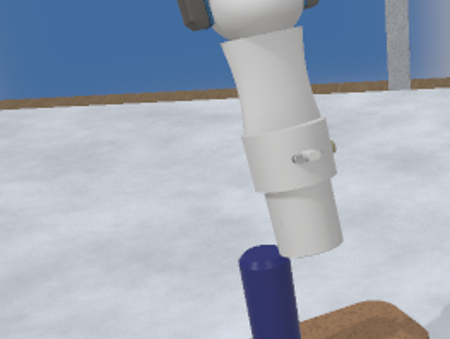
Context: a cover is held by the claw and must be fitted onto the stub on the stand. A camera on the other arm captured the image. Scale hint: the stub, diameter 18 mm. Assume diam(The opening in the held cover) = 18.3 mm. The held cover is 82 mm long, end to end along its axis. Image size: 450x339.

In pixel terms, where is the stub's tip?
x=263, y=253
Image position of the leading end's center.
x=311, y=247
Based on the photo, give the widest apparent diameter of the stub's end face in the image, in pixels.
40 px
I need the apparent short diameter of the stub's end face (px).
17 px
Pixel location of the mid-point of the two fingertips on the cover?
x=257, y=17
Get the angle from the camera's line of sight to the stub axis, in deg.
66°
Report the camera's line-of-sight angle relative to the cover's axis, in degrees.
76°
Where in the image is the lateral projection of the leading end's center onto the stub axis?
x=262, y=246
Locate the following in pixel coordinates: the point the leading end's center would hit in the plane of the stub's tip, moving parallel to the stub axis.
x=312, y=254
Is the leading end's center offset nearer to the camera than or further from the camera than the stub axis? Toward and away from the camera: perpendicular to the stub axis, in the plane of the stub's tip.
nearer
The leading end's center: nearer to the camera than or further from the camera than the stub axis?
nearer
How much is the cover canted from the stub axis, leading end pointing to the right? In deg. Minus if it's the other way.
6
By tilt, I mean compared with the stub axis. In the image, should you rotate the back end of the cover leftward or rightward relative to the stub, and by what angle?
Rightward, 6°
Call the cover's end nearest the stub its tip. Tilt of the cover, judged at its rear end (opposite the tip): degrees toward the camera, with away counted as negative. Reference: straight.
-10°
